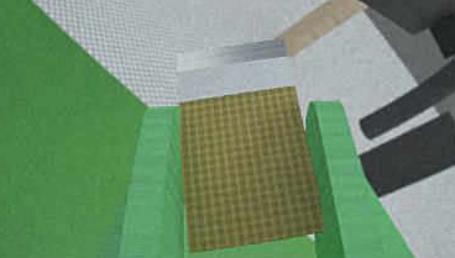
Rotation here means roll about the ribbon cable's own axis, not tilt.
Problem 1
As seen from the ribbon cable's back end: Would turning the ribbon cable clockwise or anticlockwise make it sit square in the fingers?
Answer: clockwise
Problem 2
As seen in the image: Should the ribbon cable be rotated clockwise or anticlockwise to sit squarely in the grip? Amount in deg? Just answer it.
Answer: clockwise, 4°
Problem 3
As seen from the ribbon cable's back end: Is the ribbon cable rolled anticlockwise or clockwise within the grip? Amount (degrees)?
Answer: anticlockwise, 4°
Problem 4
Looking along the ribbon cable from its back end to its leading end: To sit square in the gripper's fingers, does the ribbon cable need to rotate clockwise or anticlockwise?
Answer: clockwise
